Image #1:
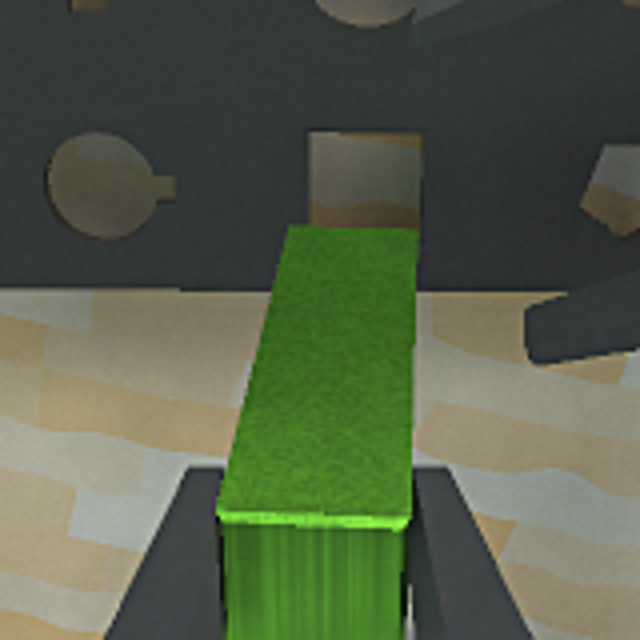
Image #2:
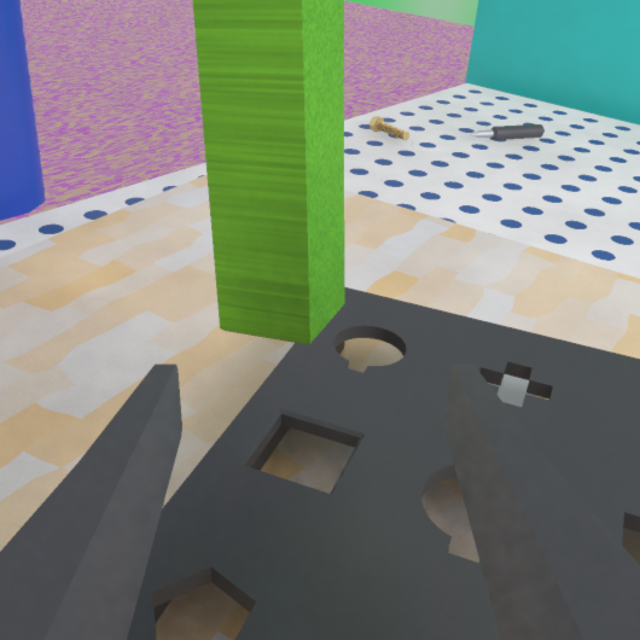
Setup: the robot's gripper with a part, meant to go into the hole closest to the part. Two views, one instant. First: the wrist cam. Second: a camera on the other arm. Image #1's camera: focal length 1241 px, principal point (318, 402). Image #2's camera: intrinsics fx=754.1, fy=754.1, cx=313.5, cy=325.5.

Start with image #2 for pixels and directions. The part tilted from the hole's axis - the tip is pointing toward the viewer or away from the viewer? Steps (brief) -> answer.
If it were straight, the part would be seen about 59° from end-on
It's seen about 65° from end-on
Its tail end leans 65 - 59 = 6° away from the viewer, so its tip points toward the viewer
=> Toward
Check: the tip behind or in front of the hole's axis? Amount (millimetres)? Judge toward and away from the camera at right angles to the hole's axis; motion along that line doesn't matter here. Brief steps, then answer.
Image #2: tip at (284, 319), hole at (304, 448)
Image #1: tip at (352, 284), hole at (365, 190)
Let g be the gap along the axis, d the offset away from image #2's camera, and s the offset to the right in image #2
s ≈ -7.1 mm
In image #2 it looks 31.5 mm out along the axis: 0.75 g + 0.66 d + 0.02 s = 31.5
In image #1 it looks -3.9 mm across the axis (right is positive): -0.96 d - 0.27 s = -3.9
Solving: g = 36.9 mm, d = 6.1 mm
=> 6.1 mm behind
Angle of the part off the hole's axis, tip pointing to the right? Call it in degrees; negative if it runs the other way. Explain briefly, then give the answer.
Tip at (284, 319)
50 mm back along its center line: (275, 115)
If it were straight, that would be at (293, 121)
The difference has a component of 18.7 px to the left
At about 4.59 px/mm, that's 18.7 / 4.59 = 4.1 mm
Its tail end leans asin(4.1 / 50) = 5° that way, so its tip points to the right
=> 5
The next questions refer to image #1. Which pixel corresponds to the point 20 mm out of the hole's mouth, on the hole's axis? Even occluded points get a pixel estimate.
(367, 215)
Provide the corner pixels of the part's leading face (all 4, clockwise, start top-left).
(294, 229), (412, 232), (408, 337), (296, 333)
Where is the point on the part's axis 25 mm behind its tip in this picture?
(344, 345)
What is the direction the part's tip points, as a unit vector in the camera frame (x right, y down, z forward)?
[0.08, -0.50, 0.86]
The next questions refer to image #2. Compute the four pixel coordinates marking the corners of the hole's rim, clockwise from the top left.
(281, 411), (360, 434), (330, 490), (244, 462)
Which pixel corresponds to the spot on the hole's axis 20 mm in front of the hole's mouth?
(308, 388)
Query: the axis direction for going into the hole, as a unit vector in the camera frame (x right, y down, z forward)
[-0.06, 0.85, 0.53]
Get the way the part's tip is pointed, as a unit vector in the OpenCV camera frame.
[0.02, 0.90, 0.44]
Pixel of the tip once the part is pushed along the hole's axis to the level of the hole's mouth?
(278, 432)
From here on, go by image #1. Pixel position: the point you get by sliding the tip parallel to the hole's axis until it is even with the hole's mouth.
(351, 230)
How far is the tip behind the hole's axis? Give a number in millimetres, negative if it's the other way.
8.6
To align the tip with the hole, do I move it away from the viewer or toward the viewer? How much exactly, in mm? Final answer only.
8.6 mm toward
